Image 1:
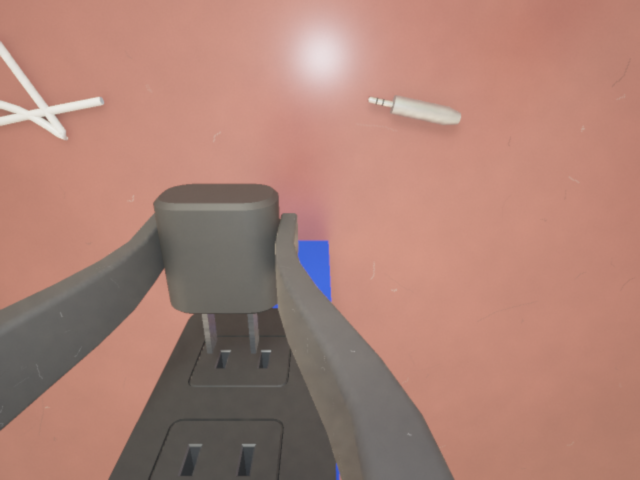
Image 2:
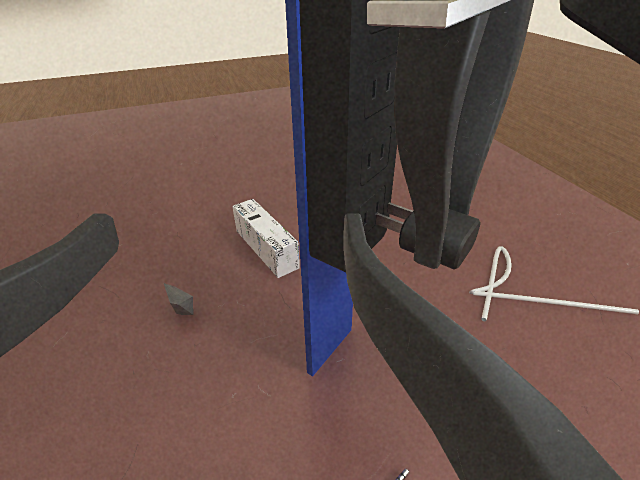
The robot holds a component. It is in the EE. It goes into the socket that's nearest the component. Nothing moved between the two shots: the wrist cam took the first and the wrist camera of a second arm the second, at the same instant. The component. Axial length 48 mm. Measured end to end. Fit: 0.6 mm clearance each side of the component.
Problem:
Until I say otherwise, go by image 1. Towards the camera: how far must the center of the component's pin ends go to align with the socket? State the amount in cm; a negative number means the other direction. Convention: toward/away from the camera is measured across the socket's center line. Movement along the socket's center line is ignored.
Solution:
0.0
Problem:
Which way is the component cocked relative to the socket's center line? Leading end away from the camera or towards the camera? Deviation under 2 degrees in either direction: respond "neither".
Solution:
neither
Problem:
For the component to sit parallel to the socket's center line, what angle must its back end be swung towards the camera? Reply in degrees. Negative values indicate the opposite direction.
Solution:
0
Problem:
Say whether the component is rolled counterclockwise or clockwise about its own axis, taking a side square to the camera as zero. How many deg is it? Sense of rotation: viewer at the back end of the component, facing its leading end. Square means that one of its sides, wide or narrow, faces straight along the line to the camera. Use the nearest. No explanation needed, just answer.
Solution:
Clockwise, 15 degrees
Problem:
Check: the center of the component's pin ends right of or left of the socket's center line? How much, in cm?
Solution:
Left, 0.2 cm
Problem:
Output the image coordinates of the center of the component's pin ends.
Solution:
[233, 347]
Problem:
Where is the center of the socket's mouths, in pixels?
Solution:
[243, 359]
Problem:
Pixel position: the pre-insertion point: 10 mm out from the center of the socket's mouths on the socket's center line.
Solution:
[241, 332]
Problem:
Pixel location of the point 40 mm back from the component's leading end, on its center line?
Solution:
[220, 222]
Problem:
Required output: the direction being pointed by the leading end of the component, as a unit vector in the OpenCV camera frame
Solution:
[0.00, 0.91, 0.41]
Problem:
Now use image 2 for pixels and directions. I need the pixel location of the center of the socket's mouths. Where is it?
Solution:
[371, 213]
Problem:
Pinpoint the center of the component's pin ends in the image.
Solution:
[382, 212]
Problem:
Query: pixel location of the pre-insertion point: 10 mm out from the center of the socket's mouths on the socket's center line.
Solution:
[388, 219]
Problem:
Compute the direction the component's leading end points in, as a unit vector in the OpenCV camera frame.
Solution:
[-0.81, -0.36, 0.47]
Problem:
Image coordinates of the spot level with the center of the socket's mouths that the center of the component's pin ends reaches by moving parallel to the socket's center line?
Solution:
[374, 209]
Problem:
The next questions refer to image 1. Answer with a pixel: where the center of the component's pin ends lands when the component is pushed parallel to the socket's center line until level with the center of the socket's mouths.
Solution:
[235, 360]
